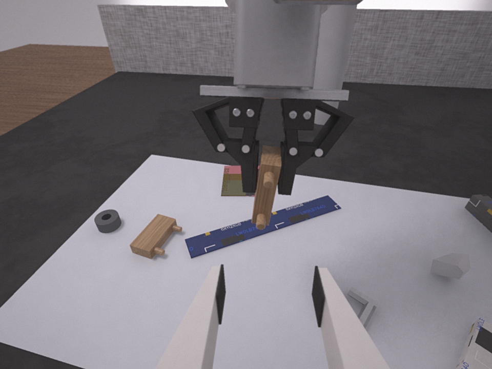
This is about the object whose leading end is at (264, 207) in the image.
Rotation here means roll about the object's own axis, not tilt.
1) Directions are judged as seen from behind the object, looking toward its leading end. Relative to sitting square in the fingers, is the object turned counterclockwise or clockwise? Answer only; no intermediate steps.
counterclockwise
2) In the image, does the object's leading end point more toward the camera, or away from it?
toward
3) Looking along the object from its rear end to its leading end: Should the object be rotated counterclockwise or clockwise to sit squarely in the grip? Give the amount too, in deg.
clockwise, 6 degrees
